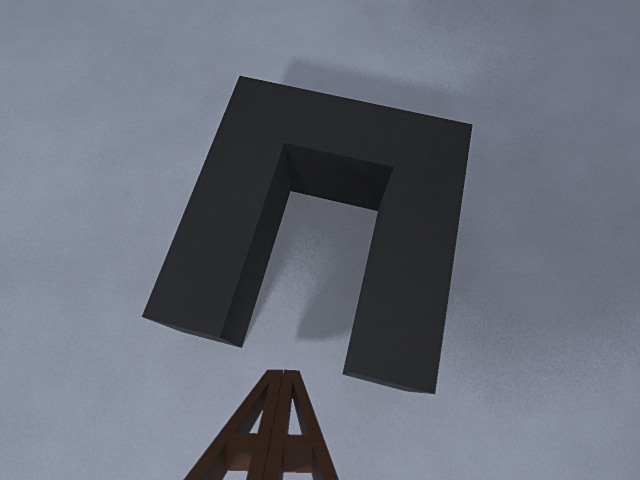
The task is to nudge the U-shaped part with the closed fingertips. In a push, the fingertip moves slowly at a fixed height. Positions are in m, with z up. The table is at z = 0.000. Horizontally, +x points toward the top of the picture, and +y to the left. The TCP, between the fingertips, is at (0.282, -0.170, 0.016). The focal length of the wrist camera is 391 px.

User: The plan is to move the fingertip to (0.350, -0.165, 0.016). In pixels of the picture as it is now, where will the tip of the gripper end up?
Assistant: (275, 166)

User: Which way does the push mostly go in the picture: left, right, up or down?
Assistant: up

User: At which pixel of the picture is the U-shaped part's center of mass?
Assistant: (325, 217)

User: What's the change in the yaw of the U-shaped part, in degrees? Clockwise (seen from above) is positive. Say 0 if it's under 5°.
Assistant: 17
